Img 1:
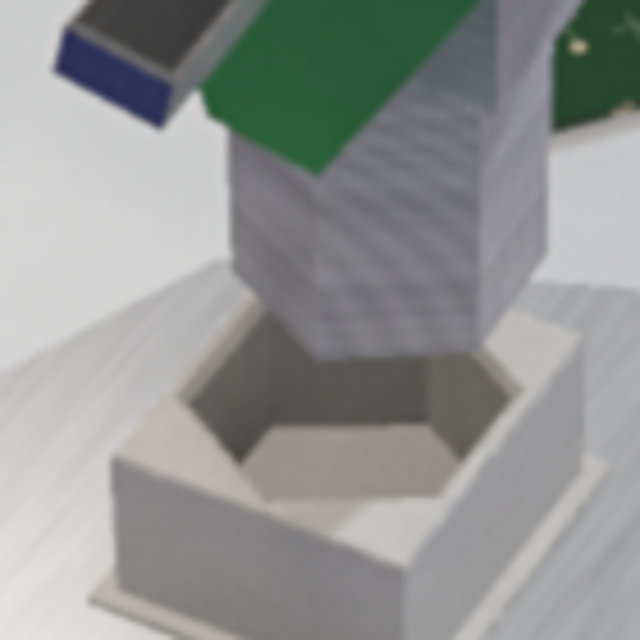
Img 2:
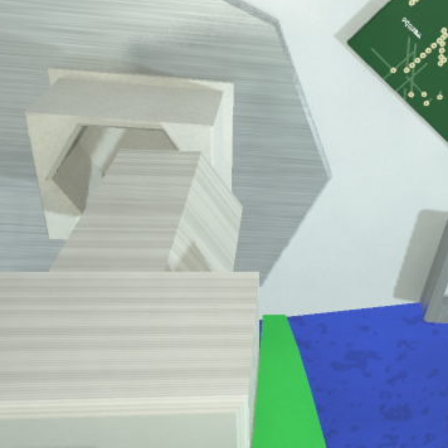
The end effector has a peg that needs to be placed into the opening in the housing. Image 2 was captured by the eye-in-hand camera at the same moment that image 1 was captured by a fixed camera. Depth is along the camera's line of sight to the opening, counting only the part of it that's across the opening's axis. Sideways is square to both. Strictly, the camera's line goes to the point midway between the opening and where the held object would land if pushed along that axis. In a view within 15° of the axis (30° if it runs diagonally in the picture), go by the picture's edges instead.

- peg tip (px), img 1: (388, 262)
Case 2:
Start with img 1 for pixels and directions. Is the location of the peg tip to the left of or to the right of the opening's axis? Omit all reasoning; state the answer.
right
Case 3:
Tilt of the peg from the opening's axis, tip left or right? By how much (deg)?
0.0°
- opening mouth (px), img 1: (349, 394)
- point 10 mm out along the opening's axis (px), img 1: (348, 310)
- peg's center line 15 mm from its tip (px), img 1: (388, 133)
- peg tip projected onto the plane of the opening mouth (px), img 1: (389, 325)
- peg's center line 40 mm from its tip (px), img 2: (99, 392)
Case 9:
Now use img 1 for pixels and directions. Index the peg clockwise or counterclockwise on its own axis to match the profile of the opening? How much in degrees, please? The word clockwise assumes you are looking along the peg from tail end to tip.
clockwise, 2.5°
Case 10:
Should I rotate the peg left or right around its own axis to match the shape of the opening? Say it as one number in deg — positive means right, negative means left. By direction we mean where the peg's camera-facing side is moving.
-2.5
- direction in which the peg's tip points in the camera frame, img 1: [0.02, 0.65, 0.76]
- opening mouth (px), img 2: (126, 185)
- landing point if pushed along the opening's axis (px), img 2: (175, 183)
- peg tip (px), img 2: (167, 205)
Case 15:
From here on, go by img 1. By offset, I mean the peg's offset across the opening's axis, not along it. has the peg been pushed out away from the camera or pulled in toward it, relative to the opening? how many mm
pushed out away from the camera, 9 mm
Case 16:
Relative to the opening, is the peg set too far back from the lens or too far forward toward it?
Too far back from the lens, 9 mm.
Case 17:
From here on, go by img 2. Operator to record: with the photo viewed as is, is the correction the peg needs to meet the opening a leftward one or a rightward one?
Leftward
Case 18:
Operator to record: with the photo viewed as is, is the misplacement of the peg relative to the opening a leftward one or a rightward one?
Rightward
